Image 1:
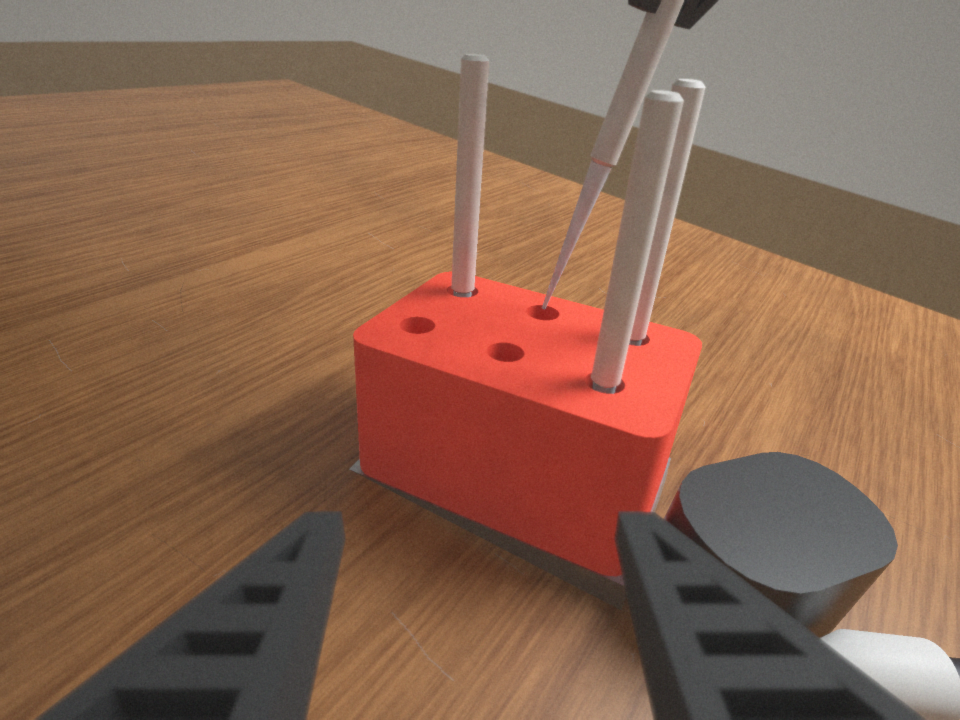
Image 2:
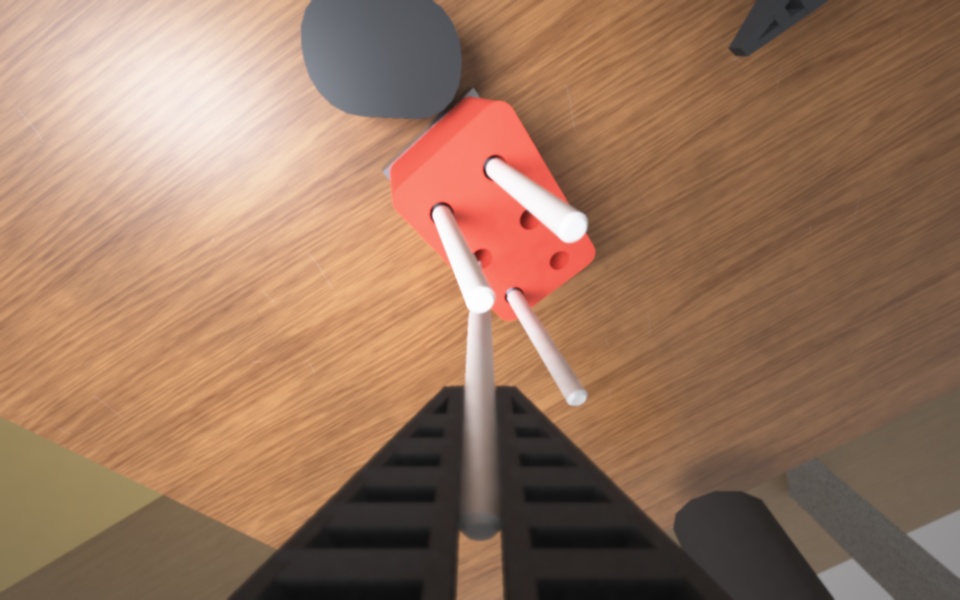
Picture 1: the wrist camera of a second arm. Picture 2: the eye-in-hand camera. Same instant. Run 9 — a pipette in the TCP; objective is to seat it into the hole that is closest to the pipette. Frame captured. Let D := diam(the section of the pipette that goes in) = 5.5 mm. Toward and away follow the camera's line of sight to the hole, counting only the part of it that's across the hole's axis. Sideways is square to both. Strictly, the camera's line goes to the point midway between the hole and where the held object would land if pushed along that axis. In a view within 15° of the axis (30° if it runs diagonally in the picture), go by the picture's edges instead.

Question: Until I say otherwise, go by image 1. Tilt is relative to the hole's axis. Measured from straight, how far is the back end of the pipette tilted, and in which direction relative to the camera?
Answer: 4.9°, away from the camera
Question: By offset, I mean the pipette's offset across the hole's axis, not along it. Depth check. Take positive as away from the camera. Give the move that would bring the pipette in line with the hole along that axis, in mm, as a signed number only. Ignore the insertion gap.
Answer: -1.4
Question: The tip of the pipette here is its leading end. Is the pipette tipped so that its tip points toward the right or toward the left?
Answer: Its tip points toward the left.
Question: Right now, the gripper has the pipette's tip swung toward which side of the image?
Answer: Left
